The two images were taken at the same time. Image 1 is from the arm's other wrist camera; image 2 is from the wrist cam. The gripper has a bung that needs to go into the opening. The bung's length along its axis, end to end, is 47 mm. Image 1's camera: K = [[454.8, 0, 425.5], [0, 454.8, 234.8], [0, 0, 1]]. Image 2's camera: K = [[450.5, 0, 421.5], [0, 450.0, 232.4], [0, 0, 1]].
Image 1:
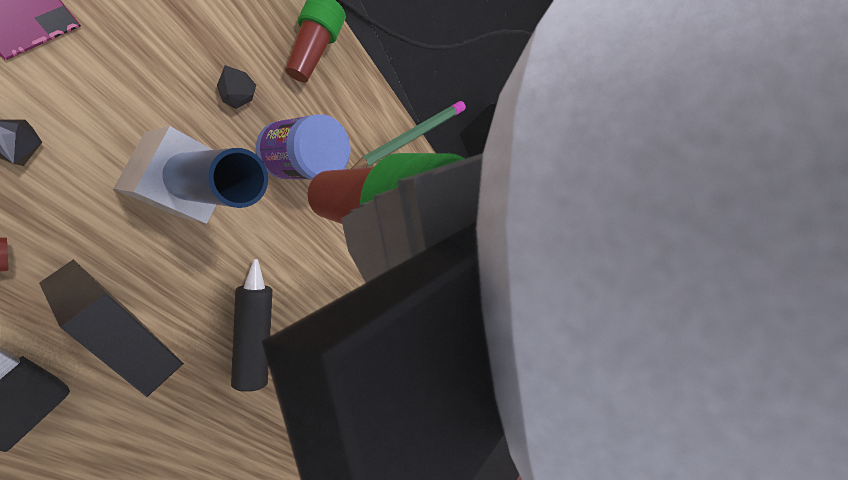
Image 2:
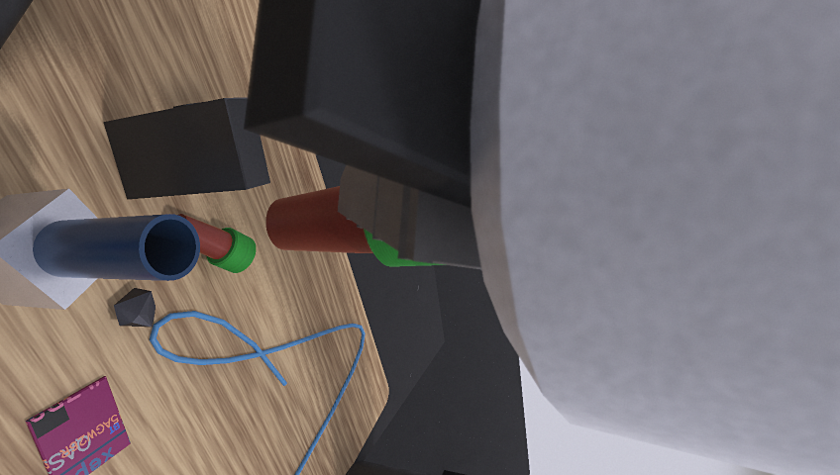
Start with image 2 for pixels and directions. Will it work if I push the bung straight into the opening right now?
Not yet. Swing the bung's back end 2.1 degrees down in the image, pivoting on its tip. Move the bung 5.6 mm down in the image and 4.0 mm away from the camera. Then slide it straight in.
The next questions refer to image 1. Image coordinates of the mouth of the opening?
(239, 178)
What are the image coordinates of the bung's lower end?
(328, 194)
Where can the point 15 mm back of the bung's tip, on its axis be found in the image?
(360, 198)
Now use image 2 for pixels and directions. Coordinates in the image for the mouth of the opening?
(171, 247)
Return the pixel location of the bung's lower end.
(284, 224)
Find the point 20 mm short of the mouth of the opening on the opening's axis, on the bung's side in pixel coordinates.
(218, 246)
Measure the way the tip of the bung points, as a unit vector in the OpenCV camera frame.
[-0.91, 0.06, 0.41]
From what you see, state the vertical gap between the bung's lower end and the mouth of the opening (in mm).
48.0 mm
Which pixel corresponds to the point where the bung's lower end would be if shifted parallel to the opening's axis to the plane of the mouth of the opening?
(159, 229)
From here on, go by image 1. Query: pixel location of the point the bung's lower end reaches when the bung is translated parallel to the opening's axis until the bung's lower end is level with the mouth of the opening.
(256, 189)
